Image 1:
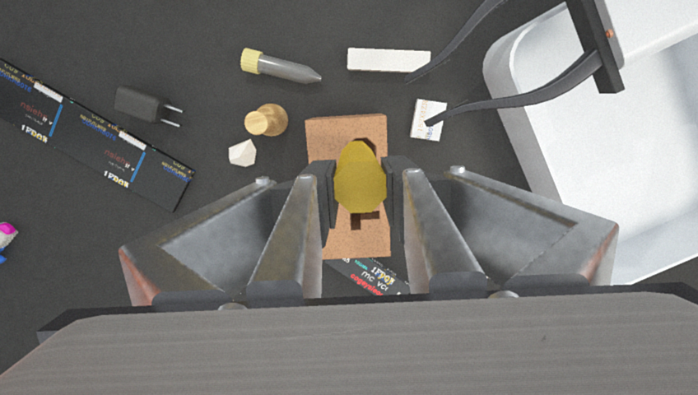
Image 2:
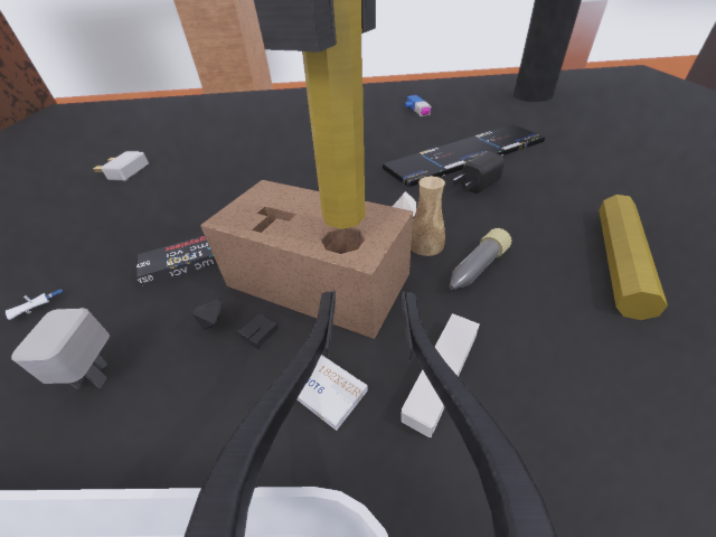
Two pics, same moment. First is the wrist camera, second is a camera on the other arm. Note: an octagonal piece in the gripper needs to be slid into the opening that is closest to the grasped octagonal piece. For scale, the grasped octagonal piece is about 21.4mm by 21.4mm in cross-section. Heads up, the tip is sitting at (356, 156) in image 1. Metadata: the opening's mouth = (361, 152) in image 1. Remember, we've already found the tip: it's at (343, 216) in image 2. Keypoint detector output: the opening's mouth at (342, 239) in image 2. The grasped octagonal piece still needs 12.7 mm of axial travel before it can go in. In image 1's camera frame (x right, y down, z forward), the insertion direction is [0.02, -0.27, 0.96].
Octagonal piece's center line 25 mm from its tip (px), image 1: (357, 160)
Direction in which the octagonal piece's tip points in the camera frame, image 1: [0.01, -0.24, 0.97]
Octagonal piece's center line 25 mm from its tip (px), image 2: (340, 173)
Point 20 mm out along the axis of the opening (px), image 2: (339, 208)
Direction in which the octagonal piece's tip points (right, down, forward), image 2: [0.03, 0.72, 0.69]
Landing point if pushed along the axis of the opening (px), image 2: (345, 235)
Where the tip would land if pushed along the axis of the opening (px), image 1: (356, 153)
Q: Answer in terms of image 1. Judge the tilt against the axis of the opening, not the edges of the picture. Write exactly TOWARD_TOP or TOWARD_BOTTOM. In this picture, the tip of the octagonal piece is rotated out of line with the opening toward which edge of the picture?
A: TOWARD_BOTTOM
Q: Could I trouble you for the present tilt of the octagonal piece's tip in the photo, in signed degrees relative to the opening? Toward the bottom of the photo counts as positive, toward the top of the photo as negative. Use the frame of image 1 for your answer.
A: +2.0°
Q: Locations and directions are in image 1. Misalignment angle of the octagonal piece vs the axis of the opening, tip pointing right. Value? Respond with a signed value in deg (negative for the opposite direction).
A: -0.6
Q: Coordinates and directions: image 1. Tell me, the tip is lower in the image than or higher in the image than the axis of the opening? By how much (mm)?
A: Lower, 1 mm
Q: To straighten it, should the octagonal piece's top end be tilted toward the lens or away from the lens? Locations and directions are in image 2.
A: Away from the lens, 1.6 degrees.
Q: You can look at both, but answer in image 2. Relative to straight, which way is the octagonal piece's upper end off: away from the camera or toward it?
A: Its upper end is off toward the camera.
